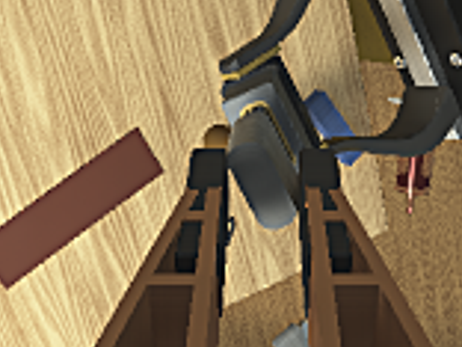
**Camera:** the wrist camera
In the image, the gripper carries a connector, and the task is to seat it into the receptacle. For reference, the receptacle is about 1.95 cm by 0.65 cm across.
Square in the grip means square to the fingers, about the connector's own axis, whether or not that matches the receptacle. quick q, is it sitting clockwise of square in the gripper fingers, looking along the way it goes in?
no
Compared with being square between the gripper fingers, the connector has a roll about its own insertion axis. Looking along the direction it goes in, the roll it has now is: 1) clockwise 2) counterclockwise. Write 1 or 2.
2
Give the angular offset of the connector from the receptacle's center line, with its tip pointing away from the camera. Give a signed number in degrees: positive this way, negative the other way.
-0.2
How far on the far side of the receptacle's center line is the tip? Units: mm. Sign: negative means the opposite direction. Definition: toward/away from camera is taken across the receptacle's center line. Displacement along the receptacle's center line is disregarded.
-0.1
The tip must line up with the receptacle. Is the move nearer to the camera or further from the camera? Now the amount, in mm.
further, 0.1 mm
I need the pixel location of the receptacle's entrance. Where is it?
(268, 138)
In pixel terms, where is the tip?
(268, 138)
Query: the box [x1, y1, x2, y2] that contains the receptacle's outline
[241, 102, 294, 172]
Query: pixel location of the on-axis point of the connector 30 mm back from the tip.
(262, 185)
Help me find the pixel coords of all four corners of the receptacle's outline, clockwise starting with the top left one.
(241, 112), (263, 102), (294, 163), (272, 172)
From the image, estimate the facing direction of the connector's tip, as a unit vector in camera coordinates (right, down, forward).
[0.06, -0.44, 0.90]
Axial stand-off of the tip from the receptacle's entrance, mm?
0.2 mm
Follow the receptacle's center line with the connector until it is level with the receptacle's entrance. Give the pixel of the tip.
(268, 138)
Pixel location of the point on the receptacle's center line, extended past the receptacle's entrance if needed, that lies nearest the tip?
(268, 138)
